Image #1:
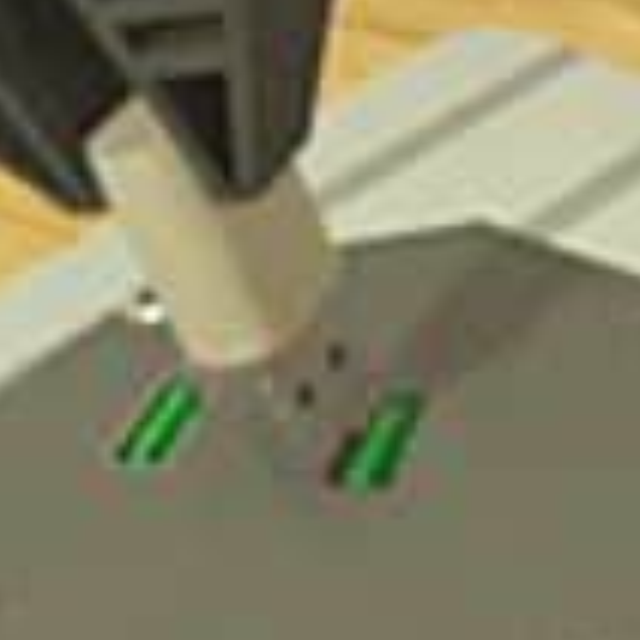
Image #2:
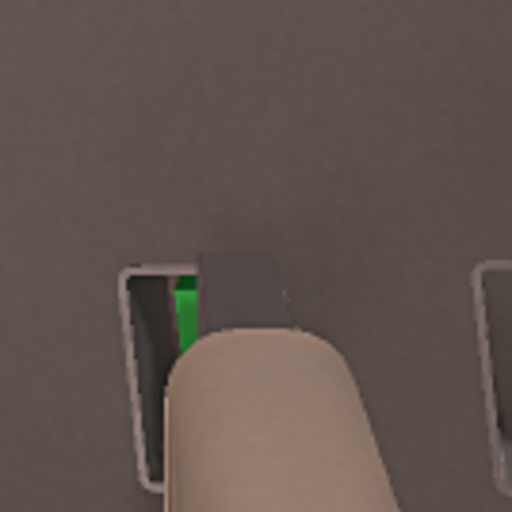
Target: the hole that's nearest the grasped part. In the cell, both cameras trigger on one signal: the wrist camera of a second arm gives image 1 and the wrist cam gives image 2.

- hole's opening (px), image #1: (384, 437)
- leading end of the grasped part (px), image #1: (325, 431)
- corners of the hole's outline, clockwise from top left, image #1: (382, 389), (434, 393), (386, 487), (331, 482)
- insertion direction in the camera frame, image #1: [0.10, 0.79, 0.61]
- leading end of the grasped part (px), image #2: (235, 356)
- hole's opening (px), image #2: (177, 379)
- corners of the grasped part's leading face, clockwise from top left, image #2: (195, 250), (275, 250), (275, 463), (195, 463)
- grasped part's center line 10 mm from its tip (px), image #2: (255, 454)
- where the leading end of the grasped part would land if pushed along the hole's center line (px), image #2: (239, 337)
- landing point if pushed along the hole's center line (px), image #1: (330, 451)
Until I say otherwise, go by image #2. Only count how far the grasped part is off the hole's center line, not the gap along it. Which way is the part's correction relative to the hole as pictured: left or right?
Left
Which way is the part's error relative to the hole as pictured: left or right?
Right
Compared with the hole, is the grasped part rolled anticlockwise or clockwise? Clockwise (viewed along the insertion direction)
clockwise
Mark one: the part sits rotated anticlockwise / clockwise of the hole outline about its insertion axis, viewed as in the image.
clockwise
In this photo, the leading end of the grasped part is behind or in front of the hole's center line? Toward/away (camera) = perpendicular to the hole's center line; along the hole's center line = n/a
in front
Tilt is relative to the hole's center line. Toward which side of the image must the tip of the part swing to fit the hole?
Right
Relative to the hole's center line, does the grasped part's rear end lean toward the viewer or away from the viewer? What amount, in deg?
4° toward
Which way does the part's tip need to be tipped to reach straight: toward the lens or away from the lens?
Toward the lens, by 4°.
